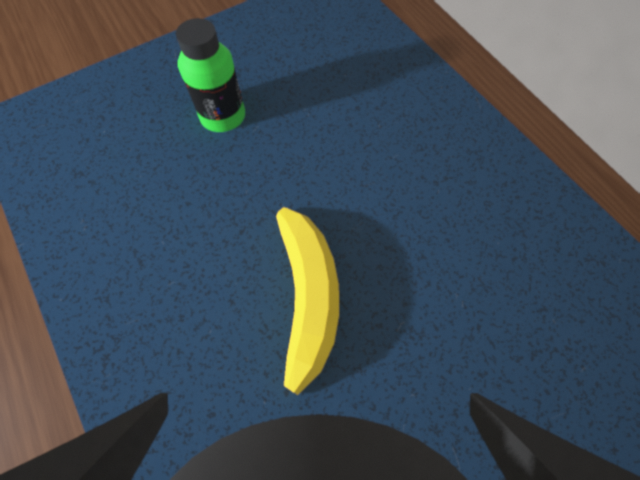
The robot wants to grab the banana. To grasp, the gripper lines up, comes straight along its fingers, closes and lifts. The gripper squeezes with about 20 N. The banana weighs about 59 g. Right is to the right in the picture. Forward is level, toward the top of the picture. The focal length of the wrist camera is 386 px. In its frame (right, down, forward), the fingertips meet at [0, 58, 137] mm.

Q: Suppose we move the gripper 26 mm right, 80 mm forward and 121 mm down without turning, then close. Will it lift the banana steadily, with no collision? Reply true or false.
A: true
